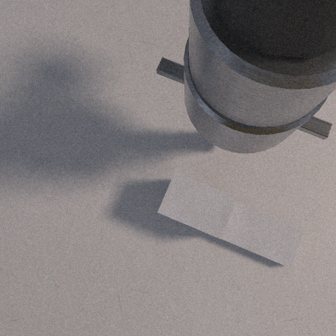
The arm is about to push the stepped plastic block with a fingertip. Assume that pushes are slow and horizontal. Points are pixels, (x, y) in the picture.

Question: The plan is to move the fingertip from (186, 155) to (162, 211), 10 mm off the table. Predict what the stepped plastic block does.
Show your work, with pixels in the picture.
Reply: In the picture, it goes mostly down.
The center of mass is at (214, 214).
The push's line passes left of the center of mass.
Pushing down, left of the center of mass, turns it counterclockwise.
Answer: It slides, and turns counterclockwise by about 35° (seen from above).
